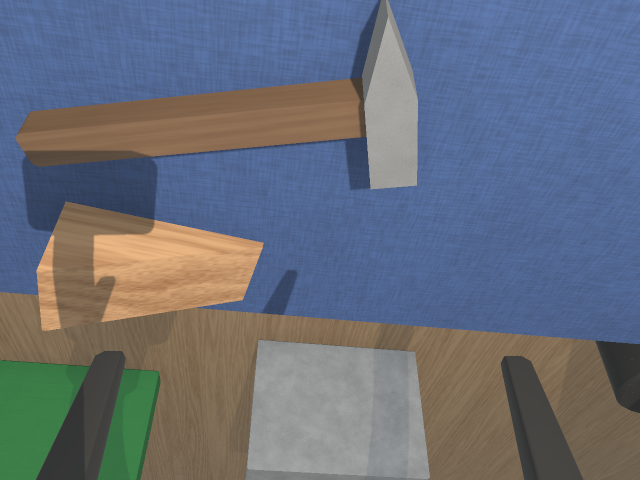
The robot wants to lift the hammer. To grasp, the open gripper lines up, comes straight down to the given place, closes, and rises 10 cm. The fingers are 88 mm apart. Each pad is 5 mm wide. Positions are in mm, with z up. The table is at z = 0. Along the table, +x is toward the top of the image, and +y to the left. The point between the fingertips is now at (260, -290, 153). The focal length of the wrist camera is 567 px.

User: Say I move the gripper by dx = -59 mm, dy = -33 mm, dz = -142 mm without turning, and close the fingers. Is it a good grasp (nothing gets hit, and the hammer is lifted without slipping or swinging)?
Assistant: Yes

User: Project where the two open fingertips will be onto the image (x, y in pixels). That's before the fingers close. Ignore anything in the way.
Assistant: (295, 152) and (480, 155)
